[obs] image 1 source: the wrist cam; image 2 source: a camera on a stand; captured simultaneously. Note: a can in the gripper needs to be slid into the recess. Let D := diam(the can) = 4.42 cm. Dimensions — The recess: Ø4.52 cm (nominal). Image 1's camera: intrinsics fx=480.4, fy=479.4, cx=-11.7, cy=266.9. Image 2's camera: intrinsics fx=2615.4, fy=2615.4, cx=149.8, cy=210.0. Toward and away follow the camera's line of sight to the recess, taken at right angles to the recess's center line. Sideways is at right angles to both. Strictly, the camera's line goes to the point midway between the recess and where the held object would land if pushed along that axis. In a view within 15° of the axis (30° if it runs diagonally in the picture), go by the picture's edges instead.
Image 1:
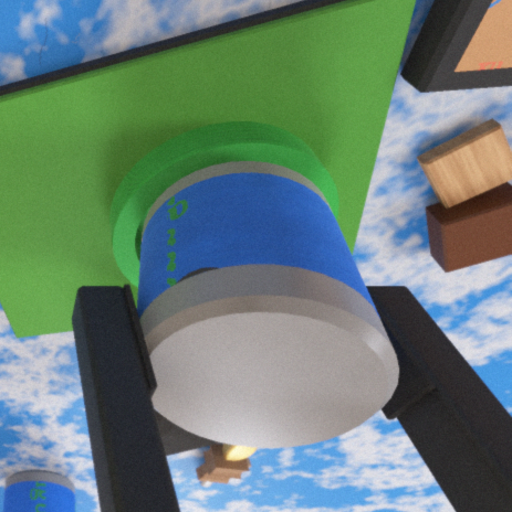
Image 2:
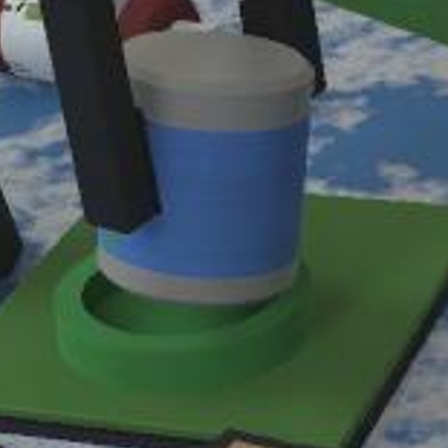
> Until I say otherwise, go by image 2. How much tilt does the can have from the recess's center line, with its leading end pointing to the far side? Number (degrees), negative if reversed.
-6

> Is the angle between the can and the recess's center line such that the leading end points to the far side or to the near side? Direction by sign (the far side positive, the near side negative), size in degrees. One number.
-6

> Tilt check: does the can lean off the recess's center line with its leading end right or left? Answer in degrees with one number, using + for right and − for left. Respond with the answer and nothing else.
-9

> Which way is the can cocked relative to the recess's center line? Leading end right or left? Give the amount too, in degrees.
Left, 9°

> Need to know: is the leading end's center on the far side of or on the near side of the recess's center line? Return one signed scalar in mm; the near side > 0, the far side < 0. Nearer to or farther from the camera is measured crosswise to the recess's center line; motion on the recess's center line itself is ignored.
+3

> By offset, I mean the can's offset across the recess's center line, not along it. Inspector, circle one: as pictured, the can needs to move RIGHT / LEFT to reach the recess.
Left

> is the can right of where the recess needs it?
yes
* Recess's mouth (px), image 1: [219, 235]
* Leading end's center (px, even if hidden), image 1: [229, 232]
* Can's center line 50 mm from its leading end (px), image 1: [254, 386]
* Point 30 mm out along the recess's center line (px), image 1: [251, 319]
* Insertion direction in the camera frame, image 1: [0.09, -0.70, 0.71]
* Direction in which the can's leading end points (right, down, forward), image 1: [0.27, -0.64, 0.72]
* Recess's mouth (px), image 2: [181, 287]
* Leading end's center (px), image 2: [196, 274]
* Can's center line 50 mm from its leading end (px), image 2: [212, 56]
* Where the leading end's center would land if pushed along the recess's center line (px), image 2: [197, 292]
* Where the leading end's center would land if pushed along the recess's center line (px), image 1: [225, 222]

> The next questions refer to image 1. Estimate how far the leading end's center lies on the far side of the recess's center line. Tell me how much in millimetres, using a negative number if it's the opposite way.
-4

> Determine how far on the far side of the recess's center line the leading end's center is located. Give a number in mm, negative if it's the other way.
-4
